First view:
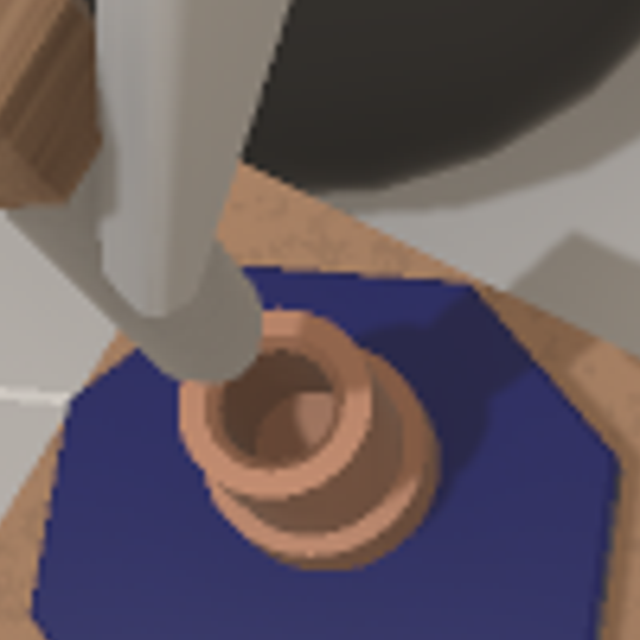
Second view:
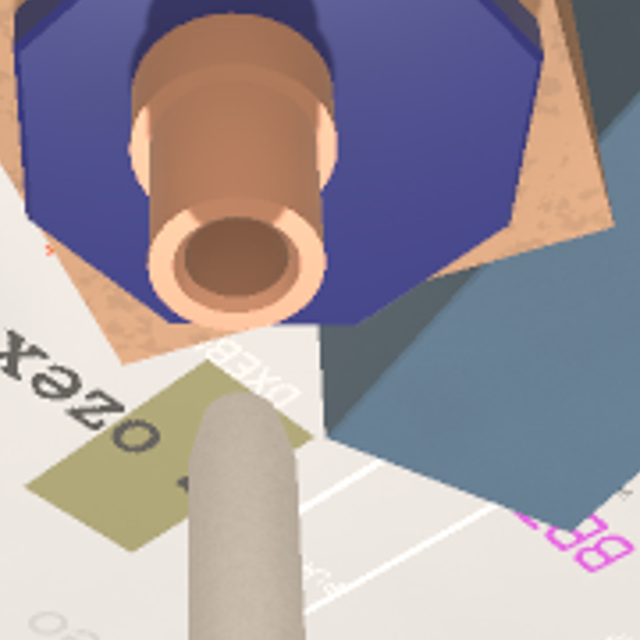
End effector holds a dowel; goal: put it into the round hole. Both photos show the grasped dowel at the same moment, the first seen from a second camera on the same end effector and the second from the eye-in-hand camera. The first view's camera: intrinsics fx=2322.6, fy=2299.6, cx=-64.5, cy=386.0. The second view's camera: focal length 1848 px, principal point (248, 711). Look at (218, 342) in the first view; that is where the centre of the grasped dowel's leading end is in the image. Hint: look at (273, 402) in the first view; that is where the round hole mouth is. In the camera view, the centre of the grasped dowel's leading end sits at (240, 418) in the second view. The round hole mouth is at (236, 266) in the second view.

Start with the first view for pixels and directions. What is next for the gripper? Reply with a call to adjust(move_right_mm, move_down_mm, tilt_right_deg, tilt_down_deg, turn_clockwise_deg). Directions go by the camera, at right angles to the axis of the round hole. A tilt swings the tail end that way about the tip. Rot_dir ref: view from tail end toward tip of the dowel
adjust(0.1, -0.1, 0, 0, 0)
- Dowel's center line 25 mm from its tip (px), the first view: (136, 247)
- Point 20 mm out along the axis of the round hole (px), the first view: (220, 341)
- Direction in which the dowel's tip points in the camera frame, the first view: [0.35, 0.26, 0.90]
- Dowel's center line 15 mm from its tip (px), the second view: (244, 543)
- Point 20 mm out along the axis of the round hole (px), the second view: (240, 415)
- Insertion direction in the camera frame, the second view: [-0.02, -0.83, 0.55]
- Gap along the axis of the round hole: 20.1 mm
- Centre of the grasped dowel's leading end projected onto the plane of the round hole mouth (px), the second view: (236, 267)
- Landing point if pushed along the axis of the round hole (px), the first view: (272, 403)
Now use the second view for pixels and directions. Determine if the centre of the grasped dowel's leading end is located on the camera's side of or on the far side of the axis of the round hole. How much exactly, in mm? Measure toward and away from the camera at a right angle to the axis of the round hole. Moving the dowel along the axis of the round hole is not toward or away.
0.2 mm to the far side
